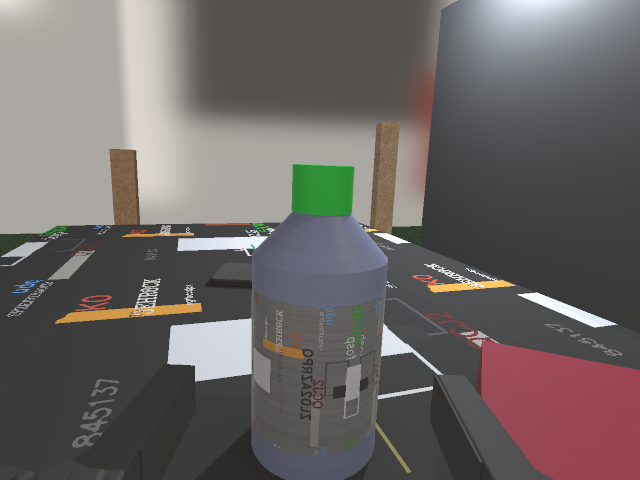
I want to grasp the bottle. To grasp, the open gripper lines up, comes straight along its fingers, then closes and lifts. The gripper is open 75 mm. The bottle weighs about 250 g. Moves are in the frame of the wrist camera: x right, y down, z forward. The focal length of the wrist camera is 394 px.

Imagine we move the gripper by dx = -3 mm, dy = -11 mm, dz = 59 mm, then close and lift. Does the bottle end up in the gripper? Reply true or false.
true
